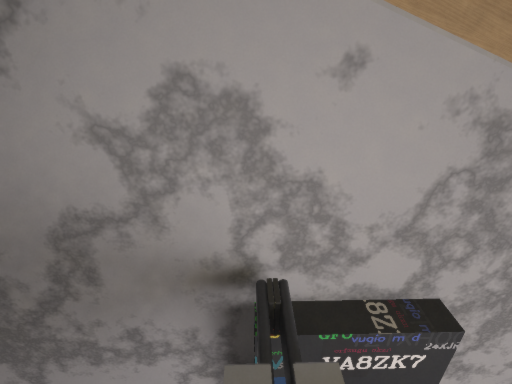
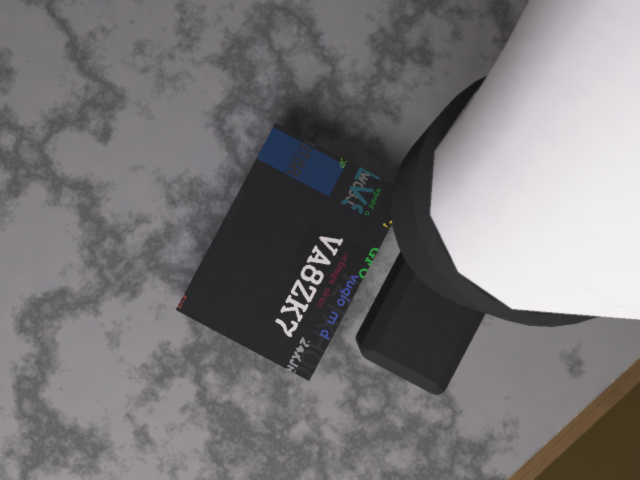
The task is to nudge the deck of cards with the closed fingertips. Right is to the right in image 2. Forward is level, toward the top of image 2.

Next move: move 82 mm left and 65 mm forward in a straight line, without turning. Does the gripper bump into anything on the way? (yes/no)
yes
